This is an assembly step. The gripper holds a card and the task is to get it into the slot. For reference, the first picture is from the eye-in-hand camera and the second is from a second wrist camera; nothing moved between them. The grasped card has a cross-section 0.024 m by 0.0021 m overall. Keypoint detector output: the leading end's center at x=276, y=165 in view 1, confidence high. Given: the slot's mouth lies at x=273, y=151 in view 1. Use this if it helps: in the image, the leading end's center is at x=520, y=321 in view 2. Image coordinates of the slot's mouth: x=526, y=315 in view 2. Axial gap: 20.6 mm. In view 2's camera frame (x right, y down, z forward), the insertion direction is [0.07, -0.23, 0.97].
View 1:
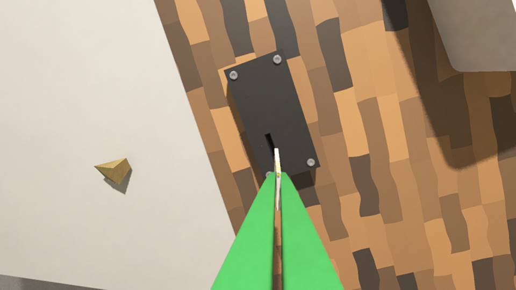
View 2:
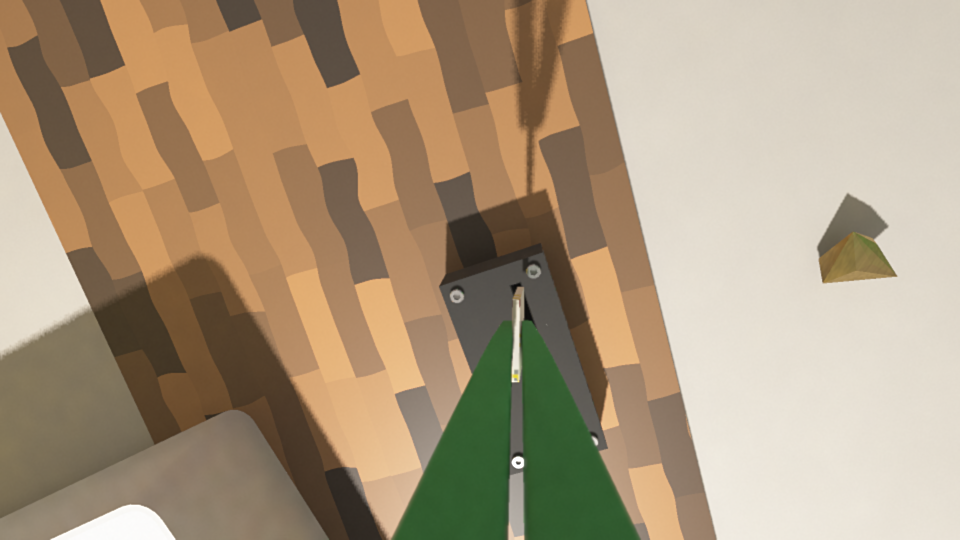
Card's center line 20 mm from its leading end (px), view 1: x=277, y=180
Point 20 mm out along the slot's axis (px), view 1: x=272, y=159
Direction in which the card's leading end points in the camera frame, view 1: [0.02, -0.37, 0.93]
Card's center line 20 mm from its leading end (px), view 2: x=517, y=332
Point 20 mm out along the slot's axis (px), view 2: x=527, y=332
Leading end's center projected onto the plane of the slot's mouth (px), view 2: x=520, y=304
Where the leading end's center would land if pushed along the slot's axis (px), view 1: x=276, y=157
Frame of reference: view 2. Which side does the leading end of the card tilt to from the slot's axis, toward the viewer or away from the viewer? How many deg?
9 degrees away
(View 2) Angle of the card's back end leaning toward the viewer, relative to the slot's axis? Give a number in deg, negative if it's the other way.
9
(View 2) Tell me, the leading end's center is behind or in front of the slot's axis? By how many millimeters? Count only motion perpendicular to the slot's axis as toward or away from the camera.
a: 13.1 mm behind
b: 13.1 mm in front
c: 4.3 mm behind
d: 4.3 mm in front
d
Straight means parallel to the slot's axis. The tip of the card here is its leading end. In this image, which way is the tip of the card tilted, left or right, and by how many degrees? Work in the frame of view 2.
Right, 2 degrees
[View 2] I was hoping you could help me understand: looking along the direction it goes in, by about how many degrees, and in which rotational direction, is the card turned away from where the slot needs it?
19° clockwise
